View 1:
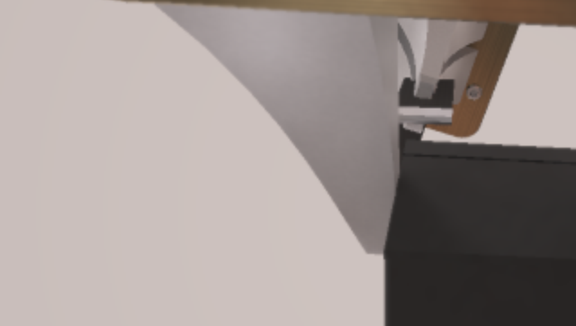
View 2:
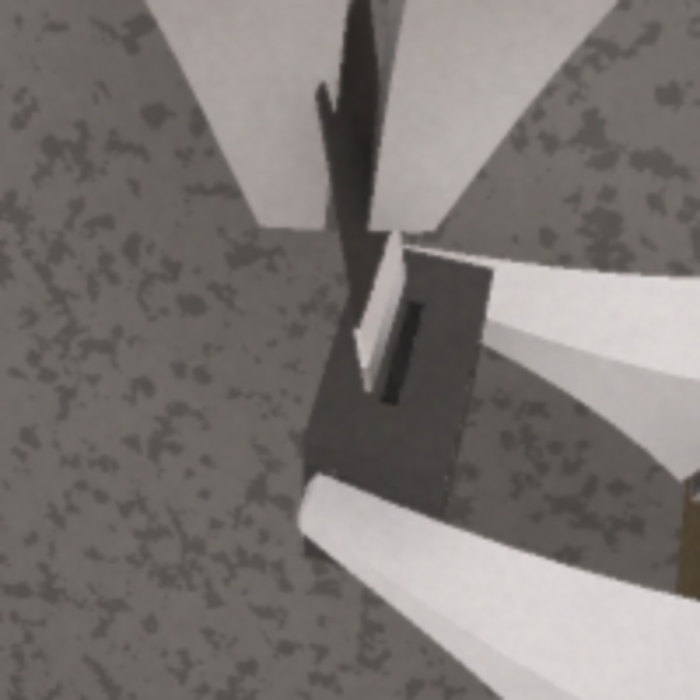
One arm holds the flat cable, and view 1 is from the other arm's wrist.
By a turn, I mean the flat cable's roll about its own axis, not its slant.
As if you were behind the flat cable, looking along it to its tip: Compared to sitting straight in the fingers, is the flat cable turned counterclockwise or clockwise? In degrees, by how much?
Clockwise, 16°
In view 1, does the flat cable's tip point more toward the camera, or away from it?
Toward
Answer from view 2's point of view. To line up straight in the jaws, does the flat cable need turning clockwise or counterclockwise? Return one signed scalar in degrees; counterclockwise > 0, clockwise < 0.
16
